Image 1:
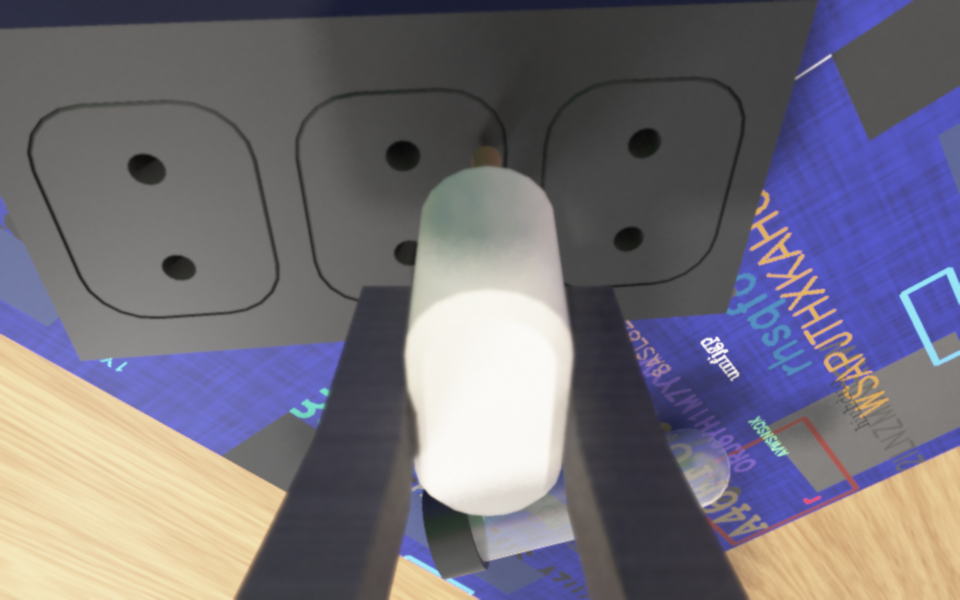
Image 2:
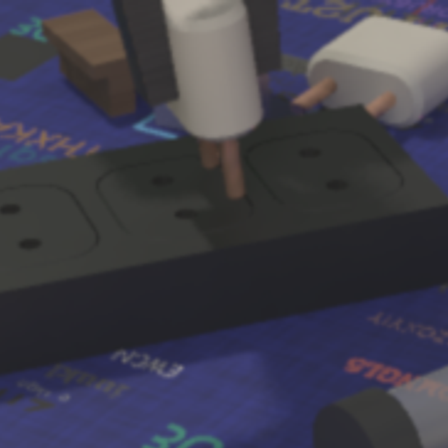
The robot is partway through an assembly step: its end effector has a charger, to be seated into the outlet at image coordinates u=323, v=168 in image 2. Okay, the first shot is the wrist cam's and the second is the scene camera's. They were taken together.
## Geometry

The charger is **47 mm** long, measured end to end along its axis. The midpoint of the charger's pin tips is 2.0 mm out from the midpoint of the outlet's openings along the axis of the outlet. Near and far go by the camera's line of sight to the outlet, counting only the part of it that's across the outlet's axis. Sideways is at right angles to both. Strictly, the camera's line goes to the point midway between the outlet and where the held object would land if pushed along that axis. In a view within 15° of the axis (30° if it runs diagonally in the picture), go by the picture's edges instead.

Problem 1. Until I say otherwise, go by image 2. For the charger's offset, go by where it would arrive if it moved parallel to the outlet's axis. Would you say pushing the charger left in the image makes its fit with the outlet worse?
Yes

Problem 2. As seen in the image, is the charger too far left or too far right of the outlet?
Too far left

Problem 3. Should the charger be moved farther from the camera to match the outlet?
Yes

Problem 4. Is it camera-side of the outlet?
Yes.

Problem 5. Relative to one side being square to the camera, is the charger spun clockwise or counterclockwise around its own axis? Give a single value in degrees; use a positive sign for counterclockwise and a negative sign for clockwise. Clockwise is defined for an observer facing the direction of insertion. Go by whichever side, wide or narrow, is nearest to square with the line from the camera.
15

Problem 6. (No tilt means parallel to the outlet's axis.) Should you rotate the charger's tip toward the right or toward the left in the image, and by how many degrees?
Toward the left, 7°
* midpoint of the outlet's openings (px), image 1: (636,193)
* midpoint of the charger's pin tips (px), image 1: (486,209)
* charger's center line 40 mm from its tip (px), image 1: (488,382)
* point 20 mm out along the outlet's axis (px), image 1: (672,266)
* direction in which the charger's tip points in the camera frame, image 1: [0.00, -0.63, 0.78]
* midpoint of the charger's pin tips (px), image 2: (224,180)
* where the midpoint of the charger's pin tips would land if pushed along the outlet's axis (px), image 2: (224,187)
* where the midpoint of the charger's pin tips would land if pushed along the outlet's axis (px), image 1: (484,202)
